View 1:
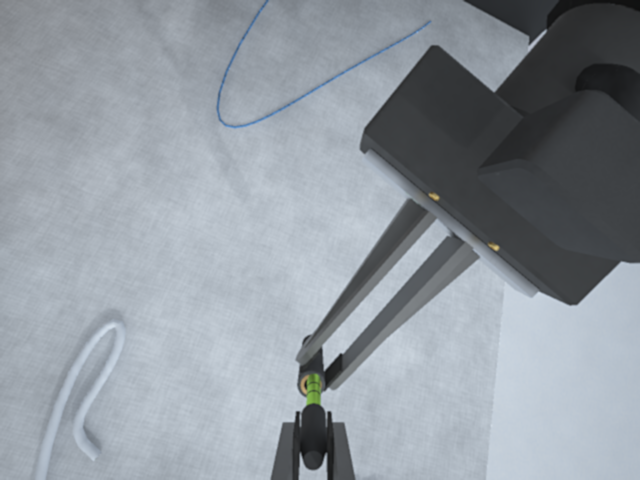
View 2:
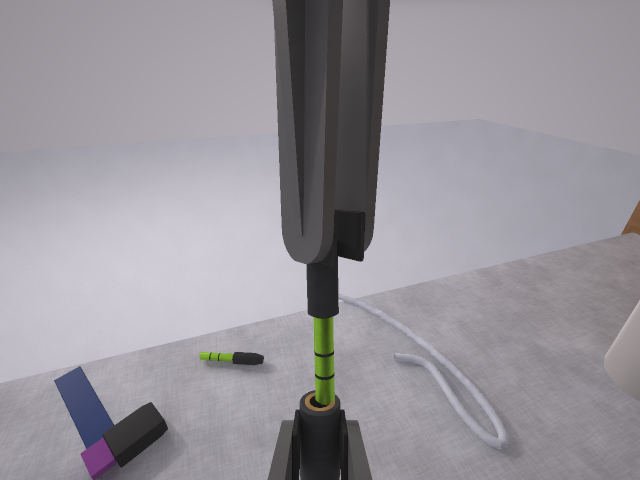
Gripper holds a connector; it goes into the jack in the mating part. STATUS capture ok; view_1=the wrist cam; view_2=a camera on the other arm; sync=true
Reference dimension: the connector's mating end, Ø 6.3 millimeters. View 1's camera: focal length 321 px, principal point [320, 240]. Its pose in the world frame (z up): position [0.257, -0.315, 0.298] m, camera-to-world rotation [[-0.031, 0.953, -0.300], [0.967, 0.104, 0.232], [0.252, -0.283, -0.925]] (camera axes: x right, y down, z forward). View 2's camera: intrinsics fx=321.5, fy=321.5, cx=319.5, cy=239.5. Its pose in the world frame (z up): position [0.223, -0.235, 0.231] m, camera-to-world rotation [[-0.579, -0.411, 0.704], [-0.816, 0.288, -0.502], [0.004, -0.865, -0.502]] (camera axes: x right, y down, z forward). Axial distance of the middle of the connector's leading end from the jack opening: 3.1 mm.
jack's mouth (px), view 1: [311, 385]
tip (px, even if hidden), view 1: [313, 379]
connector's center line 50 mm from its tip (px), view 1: [313, 450]
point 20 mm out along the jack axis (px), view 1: [310, 406]
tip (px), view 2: [325, 400]
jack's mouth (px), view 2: [320, 401]
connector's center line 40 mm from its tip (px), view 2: [322, 281]
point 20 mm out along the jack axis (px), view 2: [320, 346]
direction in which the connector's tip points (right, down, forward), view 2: [0.02, 0.99, 0.11]
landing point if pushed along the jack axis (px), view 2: [325, 409]
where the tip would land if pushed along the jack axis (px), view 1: [313, 376]
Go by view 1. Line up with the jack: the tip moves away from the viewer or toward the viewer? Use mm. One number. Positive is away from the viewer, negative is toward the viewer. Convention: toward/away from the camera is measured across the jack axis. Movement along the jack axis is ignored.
4.4
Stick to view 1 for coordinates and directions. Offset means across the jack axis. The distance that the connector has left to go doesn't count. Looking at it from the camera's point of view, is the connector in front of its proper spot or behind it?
front
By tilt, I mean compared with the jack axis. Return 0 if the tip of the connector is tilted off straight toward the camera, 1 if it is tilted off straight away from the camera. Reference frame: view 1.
0
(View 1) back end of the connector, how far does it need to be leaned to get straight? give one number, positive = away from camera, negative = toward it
-2°
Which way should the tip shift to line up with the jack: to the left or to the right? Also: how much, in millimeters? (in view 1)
left, 1.3 mm
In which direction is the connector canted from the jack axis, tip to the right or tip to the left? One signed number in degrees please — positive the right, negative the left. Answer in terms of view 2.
1
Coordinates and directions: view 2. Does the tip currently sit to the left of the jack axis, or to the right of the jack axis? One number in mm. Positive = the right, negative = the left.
1.8
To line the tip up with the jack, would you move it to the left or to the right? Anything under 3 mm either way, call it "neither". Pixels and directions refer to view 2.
neither
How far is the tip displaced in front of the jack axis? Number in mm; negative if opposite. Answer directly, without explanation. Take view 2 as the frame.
4.2
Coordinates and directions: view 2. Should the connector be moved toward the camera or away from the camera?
away from the camera
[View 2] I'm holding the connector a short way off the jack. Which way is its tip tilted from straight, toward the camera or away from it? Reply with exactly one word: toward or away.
toward
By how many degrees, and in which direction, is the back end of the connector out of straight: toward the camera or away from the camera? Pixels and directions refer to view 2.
2°, away from the camera
